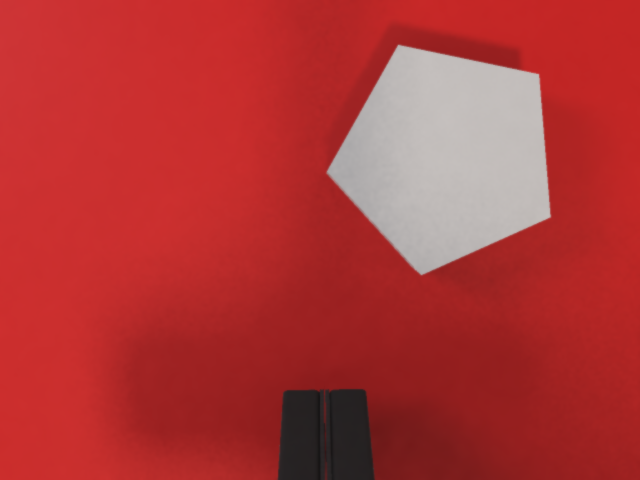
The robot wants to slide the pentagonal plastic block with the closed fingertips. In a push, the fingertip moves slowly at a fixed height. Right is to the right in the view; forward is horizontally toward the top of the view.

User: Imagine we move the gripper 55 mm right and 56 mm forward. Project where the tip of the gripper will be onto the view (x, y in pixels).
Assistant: (560, 188)

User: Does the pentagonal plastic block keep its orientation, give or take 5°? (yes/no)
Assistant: no

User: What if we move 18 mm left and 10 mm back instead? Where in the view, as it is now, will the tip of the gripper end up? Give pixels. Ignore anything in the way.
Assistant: (251, 463)

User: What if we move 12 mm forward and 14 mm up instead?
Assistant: (325, 396)

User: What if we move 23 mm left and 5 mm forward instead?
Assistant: (230, 403)
